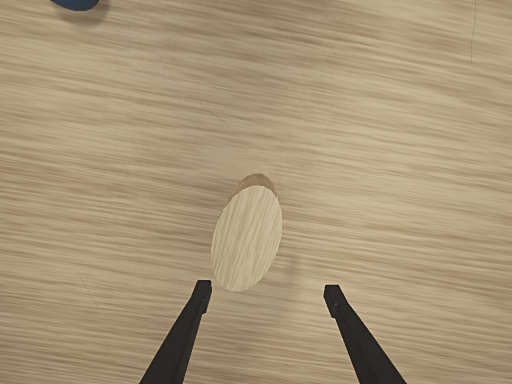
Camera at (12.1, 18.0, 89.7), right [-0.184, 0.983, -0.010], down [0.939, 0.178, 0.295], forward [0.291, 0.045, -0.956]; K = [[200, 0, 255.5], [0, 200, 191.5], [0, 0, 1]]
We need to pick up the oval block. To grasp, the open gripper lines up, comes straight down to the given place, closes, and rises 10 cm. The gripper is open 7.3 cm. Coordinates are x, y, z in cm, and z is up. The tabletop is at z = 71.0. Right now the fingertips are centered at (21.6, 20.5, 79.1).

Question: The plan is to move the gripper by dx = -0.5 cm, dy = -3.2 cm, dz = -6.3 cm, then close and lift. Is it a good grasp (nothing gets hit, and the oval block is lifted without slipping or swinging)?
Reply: No
